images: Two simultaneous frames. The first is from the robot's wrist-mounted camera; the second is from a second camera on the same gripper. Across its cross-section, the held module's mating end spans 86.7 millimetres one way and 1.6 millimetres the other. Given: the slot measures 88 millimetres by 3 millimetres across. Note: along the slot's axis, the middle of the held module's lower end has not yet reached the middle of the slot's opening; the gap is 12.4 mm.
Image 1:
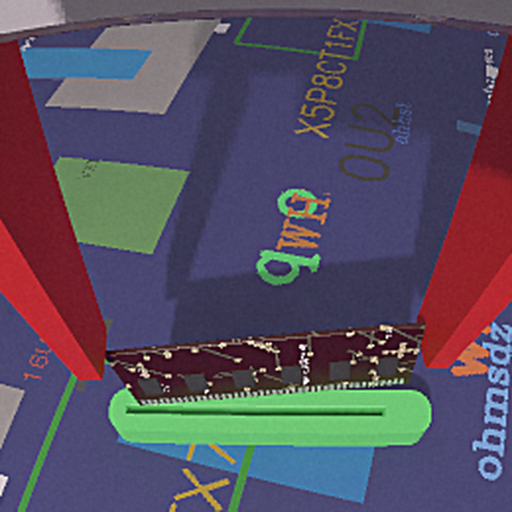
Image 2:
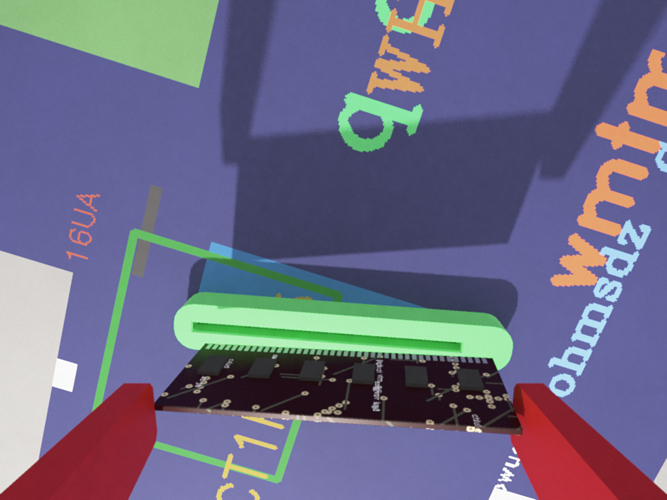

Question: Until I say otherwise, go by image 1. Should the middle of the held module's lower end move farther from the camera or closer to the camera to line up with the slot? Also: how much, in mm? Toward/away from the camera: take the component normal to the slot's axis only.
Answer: Closer, 0.7 mm
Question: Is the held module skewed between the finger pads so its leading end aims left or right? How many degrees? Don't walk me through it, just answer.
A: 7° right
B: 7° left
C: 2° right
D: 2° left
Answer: A
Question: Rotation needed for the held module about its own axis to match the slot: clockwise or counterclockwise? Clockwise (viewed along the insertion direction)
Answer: Clockwise
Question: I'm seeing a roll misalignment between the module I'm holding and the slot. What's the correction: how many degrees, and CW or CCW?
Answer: 4° CW
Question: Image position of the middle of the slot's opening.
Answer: (254, 410)
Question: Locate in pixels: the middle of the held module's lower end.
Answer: (272, 393)
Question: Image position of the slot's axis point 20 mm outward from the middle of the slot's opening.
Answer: (252, 385)
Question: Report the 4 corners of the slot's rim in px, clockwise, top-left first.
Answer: (129, 404), (382, 407), (383, 415), (128, 412)
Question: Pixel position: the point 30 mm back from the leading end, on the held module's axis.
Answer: (263, 348)
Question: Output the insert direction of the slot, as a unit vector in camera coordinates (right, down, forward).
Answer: [0.05, 0.45, 0.89]
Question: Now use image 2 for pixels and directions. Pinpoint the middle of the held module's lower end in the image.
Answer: (344, 352)
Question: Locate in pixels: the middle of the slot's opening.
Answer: (326, 336)
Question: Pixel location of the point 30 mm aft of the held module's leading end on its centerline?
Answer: (332, 406)
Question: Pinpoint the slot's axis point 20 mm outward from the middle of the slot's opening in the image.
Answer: (322, 365)
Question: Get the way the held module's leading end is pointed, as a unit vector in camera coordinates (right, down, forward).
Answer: [0.12, -0.24, 0.96]
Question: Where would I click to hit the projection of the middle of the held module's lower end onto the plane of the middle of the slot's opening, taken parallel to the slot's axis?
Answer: (345, 335)
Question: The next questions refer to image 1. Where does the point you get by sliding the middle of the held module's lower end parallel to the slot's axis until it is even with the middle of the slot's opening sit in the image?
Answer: (272, 408)
